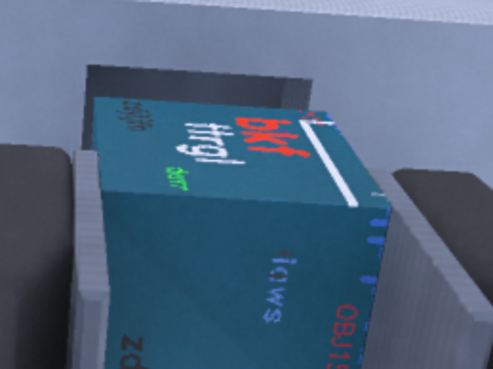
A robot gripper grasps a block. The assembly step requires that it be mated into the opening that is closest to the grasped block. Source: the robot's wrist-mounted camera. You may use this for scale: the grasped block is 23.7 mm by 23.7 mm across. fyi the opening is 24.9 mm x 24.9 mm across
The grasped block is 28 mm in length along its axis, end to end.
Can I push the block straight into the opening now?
Yes. It's lined up and straight, so slide it straight in.

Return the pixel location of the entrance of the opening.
(188,179)

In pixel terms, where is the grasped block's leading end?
(198,213)

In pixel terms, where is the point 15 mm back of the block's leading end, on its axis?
(213,269)

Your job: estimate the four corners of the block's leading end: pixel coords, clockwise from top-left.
(94,96), (326,111), (292,319), (79,307)

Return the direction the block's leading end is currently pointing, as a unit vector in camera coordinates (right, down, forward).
[-0.02, -0.44, 0.90]

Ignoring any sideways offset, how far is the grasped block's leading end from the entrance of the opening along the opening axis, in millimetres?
10.9 mm

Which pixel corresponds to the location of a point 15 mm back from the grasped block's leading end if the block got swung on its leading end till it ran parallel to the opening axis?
(214,269)

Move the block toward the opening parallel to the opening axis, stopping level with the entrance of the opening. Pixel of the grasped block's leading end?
(188,179)
